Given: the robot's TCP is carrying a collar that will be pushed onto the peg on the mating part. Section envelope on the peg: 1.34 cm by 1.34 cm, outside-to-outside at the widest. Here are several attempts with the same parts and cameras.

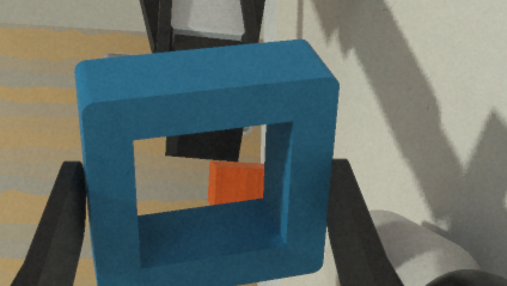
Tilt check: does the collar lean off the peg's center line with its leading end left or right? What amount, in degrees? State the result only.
left, 11°
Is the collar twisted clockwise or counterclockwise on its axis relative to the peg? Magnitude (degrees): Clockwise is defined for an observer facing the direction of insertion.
counterclockwise, 7°
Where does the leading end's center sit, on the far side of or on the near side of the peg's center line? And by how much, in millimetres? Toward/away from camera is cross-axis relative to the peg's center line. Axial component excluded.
far side, 1 mm
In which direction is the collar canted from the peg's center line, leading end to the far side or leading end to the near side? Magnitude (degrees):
near side, 2°

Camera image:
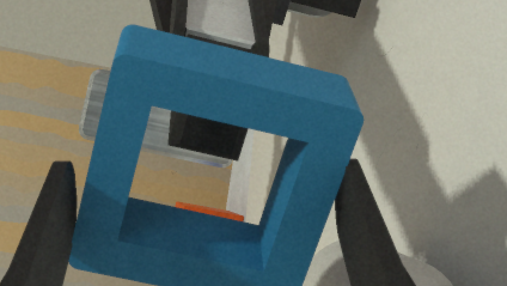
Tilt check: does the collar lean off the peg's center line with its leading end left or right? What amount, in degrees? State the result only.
0°
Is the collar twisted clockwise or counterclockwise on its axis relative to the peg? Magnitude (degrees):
0°
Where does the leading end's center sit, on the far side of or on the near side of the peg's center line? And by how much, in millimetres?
far side, 2 mm
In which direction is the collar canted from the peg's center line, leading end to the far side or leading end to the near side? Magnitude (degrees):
0°

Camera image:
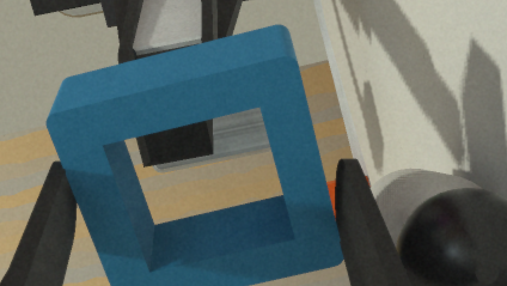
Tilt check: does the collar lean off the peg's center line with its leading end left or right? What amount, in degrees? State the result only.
0°
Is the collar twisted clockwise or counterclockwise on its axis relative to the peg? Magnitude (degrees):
counterclockwise, 4°
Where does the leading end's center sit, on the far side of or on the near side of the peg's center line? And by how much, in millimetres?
near side, 1 mm
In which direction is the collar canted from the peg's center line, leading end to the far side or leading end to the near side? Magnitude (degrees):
near side, 1°
